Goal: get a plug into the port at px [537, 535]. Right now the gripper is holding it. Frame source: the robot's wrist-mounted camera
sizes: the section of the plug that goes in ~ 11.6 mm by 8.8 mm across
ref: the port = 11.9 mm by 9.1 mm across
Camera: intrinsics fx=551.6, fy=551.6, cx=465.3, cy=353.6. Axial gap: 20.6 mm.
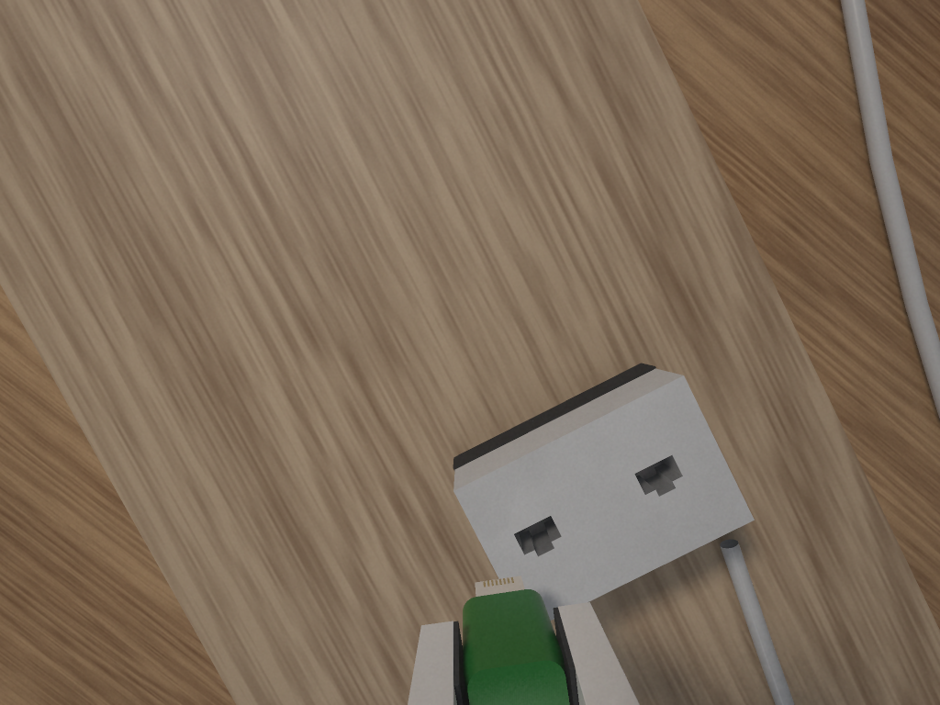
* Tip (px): (499, 591)
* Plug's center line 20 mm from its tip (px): (506, 630)
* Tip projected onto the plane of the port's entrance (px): (495, 556)
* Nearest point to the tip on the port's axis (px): (548, 567)
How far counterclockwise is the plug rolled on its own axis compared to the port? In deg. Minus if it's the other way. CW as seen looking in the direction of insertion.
-19
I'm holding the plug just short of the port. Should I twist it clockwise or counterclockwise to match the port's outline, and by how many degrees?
Counterclockwise, 19 degrees.
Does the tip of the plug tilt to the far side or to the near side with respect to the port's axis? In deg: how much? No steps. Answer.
5° to the far side
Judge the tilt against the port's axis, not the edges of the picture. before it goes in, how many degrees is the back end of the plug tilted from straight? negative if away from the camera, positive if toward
+5°
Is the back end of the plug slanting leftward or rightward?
It slants rightward.
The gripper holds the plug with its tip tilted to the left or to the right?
The tip is tilted to the left.
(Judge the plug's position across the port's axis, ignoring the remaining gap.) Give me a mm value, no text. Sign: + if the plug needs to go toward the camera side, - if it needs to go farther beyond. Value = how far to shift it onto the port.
3.4
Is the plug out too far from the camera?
Yes
